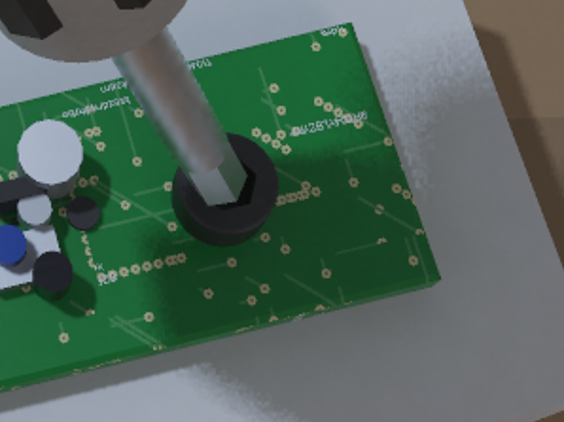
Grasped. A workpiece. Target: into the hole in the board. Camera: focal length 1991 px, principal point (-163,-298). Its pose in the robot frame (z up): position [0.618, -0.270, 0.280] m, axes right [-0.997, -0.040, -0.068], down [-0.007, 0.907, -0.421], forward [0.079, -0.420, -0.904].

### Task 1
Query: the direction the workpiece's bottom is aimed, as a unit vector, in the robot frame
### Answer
[-0.30, 0.17, -0.94]
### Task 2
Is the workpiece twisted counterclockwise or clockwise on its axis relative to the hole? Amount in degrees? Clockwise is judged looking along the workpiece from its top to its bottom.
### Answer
clockwise, 9 deg
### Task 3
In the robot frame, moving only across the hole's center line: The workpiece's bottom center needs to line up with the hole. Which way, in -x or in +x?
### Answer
-x
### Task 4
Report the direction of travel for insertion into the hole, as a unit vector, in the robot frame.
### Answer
[0.00, 0.00, -1.00]
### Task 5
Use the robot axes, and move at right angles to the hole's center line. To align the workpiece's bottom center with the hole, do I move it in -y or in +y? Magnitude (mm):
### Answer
-y, 1.0 mm
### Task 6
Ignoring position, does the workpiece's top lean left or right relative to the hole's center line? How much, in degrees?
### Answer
left, 17 deg
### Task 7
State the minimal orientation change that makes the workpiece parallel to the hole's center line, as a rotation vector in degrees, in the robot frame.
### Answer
[-10, -18, 0]
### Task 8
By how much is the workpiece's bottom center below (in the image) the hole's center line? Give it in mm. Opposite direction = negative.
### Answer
+0.9
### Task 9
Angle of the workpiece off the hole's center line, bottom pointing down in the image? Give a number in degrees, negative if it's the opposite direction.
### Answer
+11
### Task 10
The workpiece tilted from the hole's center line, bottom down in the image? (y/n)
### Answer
yes
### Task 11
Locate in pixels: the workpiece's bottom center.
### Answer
(219,181)
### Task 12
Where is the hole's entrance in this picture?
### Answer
(228,182)
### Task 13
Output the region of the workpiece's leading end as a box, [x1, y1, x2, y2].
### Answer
[193, 156, 246, 206]
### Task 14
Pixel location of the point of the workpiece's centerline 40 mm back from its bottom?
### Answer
(126,20)
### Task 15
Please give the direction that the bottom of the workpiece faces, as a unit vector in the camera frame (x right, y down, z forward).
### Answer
[0.36, 0.55, 0.75]
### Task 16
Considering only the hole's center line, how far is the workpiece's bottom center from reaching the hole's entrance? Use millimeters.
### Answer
Unclear when looking along the axis: about 0 to 22 mm. A side view would settle it.
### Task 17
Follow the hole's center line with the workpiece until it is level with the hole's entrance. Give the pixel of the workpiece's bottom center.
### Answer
(215,190)
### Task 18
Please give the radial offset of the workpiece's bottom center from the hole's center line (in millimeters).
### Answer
1.7 mm
